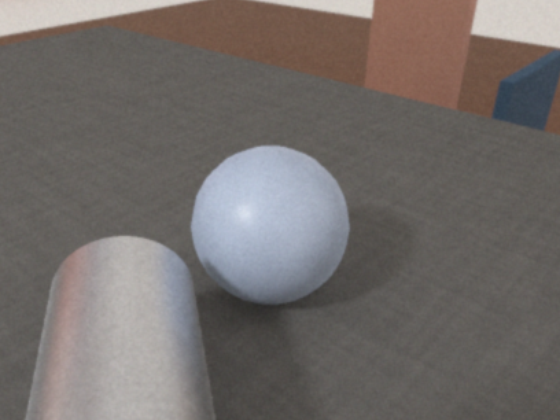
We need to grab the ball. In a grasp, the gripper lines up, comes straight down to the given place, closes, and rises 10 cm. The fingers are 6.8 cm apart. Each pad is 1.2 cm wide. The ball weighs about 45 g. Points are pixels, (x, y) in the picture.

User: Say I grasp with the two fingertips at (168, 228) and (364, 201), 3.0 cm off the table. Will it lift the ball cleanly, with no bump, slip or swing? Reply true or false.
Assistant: true
